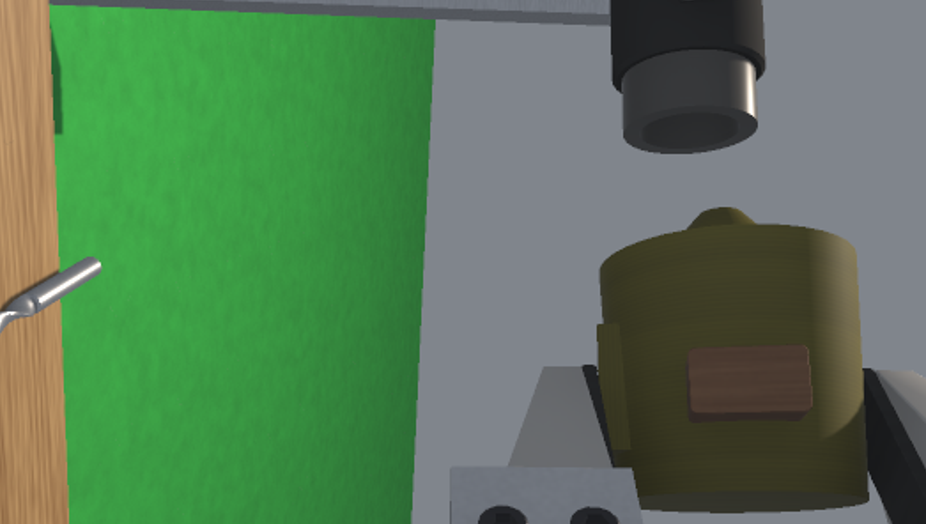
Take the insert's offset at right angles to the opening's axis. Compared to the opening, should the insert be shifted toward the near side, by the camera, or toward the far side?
Toward the far side, 12.3 mm.
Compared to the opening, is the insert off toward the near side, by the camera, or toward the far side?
Toward the near side, 12.3 mm.
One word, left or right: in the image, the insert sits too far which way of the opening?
right
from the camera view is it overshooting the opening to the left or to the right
to the right
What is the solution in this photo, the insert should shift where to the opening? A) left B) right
A
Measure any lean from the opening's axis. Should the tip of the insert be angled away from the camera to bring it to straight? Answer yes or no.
no
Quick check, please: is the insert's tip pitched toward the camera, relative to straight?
No
